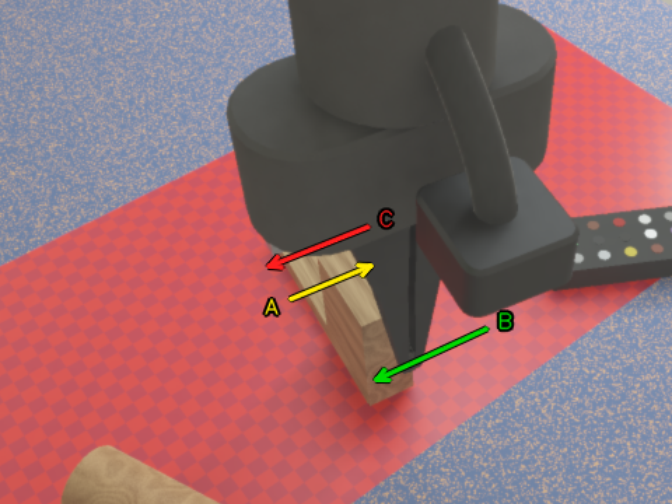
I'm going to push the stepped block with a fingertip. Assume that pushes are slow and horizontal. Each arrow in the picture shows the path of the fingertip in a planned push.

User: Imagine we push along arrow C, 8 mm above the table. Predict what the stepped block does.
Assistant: It slides, and turns counterclockwise by about 25° (seen from above).

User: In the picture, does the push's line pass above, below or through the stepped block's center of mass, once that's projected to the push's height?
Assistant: Above it

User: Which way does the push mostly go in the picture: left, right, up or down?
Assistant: left
